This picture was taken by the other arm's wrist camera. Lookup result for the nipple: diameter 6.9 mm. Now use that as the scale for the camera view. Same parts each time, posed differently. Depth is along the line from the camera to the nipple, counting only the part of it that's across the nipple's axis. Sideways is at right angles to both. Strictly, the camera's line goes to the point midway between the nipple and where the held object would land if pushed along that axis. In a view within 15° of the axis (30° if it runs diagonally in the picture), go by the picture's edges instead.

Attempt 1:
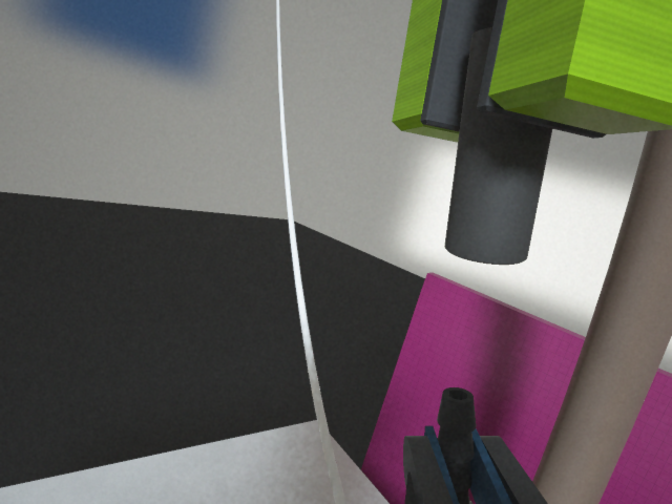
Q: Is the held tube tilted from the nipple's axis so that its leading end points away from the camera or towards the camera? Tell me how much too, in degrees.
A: away, 5°

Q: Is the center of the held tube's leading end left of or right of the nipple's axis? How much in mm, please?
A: right, 3 mm
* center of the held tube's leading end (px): [484, 252]
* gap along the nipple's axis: 27 mm

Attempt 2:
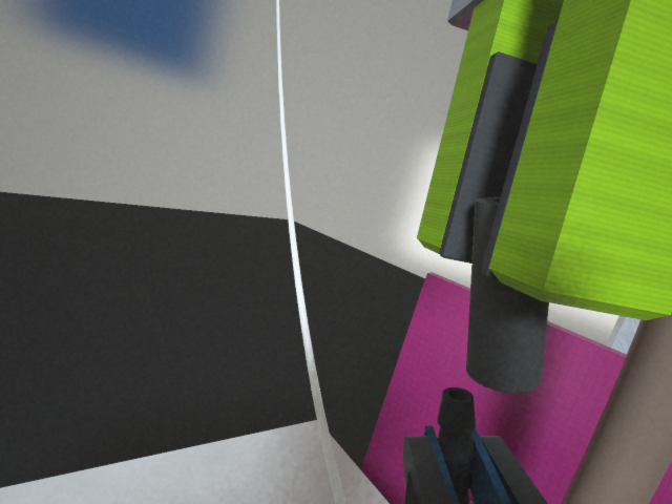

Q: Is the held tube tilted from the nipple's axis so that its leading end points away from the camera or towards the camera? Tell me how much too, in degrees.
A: away, 3°

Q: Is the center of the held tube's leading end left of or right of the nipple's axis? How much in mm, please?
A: right, 7 mm
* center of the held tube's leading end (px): [502, 374]
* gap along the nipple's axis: 3 mm

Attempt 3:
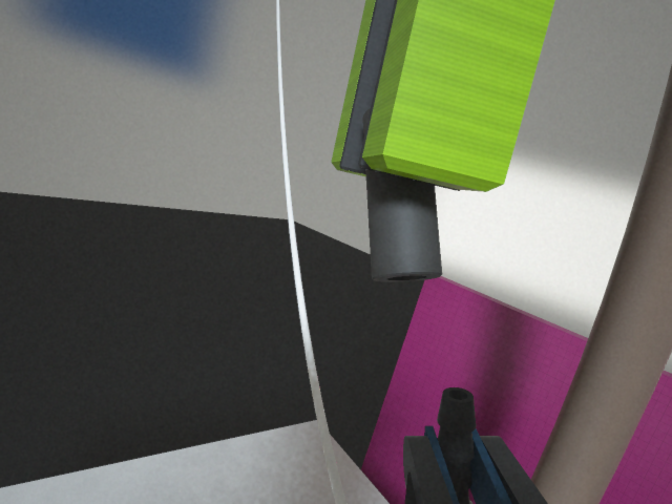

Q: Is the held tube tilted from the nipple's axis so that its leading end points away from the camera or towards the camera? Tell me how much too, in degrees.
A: towards, 20°

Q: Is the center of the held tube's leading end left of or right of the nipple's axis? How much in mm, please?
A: left, 10 mm
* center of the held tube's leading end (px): [406, 278]
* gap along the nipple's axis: 21 mm
